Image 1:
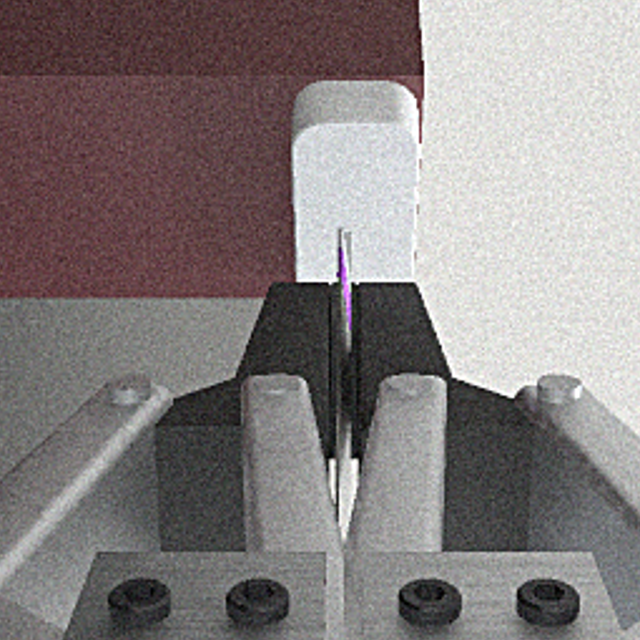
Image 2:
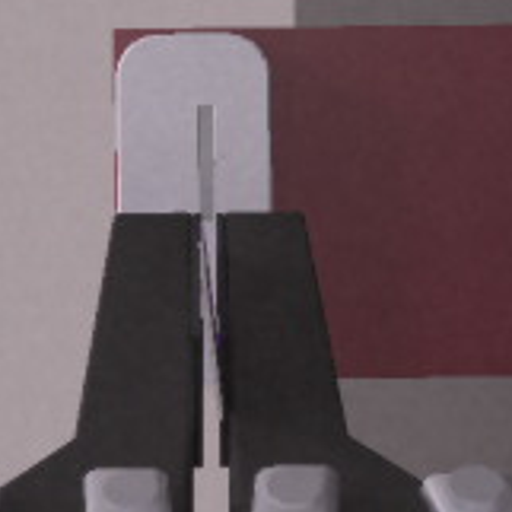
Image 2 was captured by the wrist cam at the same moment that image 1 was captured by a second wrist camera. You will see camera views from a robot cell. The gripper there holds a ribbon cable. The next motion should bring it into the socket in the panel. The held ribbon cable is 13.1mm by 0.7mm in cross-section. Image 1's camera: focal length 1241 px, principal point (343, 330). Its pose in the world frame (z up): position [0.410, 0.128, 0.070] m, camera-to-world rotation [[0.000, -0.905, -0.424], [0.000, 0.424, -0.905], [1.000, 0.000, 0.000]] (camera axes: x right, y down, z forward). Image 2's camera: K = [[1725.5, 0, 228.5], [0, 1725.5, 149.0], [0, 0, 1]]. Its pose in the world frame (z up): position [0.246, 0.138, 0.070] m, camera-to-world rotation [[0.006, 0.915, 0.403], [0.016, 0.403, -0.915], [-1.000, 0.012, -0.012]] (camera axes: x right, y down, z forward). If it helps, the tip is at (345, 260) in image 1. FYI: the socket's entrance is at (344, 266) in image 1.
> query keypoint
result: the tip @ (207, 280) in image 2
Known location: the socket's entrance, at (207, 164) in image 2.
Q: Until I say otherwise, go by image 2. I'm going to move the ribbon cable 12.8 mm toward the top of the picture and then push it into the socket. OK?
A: No. Roll the ribbon cable 6 degrees clockwise, as seen from its tail end. Then make that move, and guide it straight in.
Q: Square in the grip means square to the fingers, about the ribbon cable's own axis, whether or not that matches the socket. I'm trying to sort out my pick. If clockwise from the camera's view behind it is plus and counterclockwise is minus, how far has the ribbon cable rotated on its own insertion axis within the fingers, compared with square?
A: -6°
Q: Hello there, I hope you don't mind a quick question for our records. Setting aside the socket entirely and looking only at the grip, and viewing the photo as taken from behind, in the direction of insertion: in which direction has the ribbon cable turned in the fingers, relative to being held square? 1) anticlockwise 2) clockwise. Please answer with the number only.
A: 1
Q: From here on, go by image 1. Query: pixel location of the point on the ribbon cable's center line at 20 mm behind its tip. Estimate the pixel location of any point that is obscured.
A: (344, 363)
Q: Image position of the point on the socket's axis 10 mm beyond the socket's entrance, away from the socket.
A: (344, 310)
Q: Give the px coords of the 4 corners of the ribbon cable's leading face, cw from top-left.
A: (337, 227), (342, 227), (352, 292), (347, 292)
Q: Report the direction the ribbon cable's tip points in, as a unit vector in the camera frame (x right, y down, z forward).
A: [0.01, -0.73, 0.68]
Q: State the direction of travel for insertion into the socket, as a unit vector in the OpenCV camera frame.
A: [0.00, -0.71, 0.70]
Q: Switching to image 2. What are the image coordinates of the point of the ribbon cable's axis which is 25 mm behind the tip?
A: (209, 307)
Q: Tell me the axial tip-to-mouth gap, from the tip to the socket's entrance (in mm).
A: 12.7
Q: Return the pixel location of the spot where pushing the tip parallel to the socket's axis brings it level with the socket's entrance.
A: (207, 266)
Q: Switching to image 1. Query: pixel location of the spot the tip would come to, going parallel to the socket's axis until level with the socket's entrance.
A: (345, 204)
